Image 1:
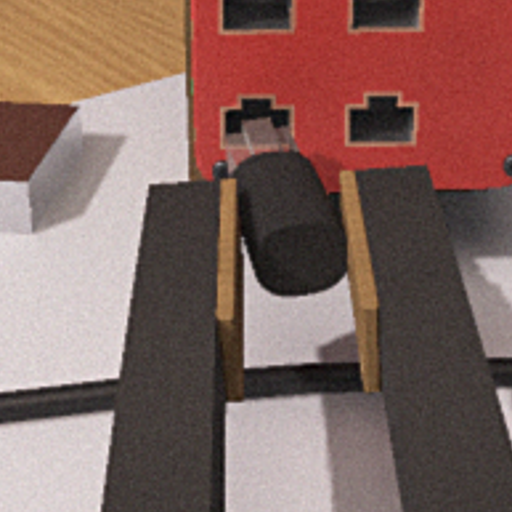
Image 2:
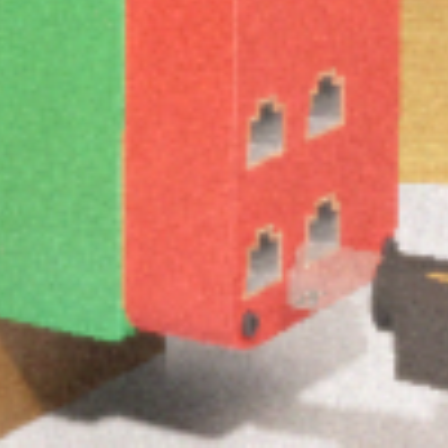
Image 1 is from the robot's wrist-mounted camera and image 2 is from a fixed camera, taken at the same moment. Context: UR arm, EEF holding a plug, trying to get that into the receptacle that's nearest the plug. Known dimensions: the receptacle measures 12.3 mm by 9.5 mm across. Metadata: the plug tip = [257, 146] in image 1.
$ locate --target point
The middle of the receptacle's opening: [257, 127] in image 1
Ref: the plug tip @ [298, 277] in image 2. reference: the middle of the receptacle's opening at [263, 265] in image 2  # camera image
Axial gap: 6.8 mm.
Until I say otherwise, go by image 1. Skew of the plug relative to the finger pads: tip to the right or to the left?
Left

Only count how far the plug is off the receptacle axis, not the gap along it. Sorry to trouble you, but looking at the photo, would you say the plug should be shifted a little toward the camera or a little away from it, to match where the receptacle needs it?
toward

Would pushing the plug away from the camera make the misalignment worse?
Yes

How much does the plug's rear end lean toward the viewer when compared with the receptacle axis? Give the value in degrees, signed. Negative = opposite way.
-0.7

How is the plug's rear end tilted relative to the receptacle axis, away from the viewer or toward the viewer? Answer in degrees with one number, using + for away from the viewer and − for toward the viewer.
+0.7

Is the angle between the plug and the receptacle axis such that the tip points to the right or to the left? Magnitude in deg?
7.2° left

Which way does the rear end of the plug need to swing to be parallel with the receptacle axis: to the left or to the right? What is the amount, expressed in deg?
7.2° left
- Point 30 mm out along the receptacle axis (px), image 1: [264, 202]
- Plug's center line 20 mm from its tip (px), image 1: [277, 197]
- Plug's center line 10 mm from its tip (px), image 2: [355, 286]
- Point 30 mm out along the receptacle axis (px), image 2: [425, 297]
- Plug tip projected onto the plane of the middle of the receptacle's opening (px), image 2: [263, 270]
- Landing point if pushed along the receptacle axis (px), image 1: [256, 131]
